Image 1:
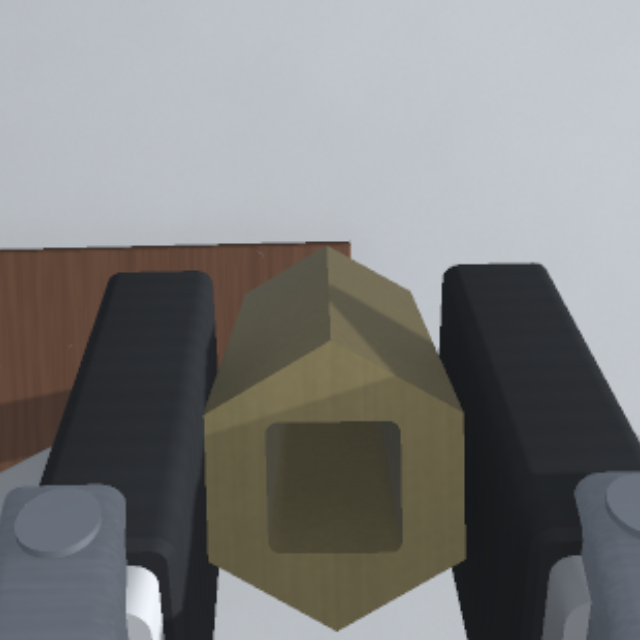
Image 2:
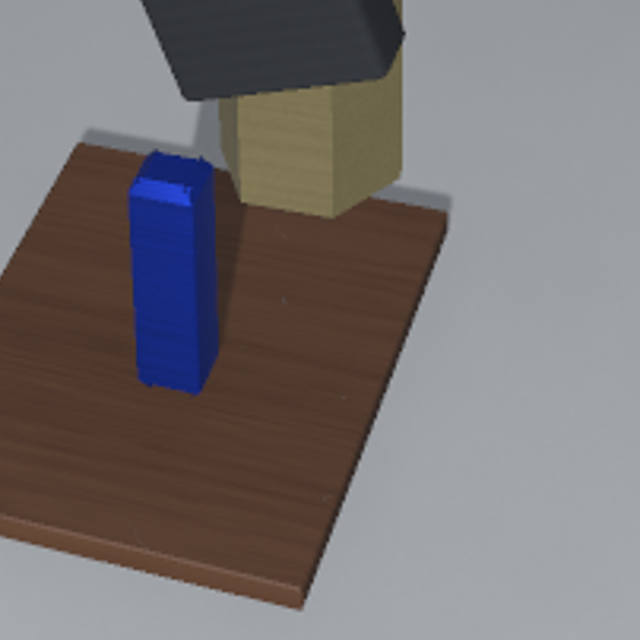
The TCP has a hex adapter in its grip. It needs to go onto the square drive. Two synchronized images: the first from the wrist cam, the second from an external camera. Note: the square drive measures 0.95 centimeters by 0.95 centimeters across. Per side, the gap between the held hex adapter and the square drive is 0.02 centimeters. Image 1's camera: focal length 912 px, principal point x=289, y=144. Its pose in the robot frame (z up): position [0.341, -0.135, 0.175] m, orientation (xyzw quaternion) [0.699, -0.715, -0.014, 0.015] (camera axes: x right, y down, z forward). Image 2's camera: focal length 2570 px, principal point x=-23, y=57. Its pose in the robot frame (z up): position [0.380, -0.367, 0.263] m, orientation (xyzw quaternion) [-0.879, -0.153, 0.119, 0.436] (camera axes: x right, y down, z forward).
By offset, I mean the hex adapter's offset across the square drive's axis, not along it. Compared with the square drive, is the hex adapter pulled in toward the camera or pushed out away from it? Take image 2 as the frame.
Pulled in
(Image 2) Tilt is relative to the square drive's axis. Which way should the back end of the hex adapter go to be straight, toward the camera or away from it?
Toward the camera, by 2°.
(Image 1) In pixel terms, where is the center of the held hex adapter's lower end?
x=328, y=338
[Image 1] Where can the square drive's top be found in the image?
x=145, y=477
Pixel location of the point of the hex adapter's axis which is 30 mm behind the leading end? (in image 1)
x=332, y=439
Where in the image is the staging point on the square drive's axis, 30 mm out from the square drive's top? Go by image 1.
x=104, y=583
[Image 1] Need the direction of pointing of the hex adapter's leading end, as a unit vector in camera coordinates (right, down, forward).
[0.03, -0.07, 1.00]
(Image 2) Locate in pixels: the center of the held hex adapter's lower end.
x=309, y=164
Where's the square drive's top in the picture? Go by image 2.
x=170, y=168
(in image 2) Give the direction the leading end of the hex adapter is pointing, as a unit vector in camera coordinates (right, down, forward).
[0.09, 0.83, 0.56]
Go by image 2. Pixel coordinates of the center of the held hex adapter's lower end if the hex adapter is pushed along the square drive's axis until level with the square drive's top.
x=309, y=336
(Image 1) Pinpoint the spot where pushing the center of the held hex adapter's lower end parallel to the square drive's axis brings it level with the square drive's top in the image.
x=320, y=291
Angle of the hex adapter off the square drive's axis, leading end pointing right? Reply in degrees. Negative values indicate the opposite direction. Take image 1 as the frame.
2
